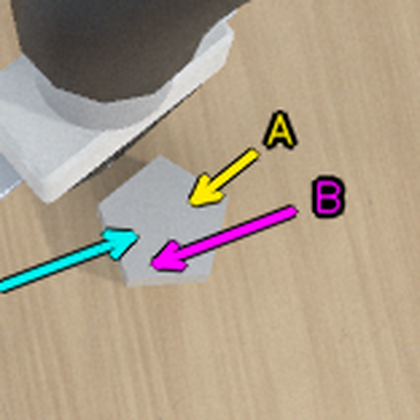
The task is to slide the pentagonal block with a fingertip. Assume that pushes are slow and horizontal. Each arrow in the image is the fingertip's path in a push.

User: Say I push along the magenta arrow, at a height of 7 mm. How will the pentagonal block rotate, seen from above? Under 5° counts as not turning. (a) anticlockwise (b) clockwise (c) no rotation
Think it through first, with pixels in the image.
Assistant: The push goes from [292, 211] to [157, 263].
In the image, it goes mostly left.
The center of mass is at [163, 226].
The push's line passes below the center of mass.
Pushing left, below the center of mass, turns it clockwise.
Answer: b
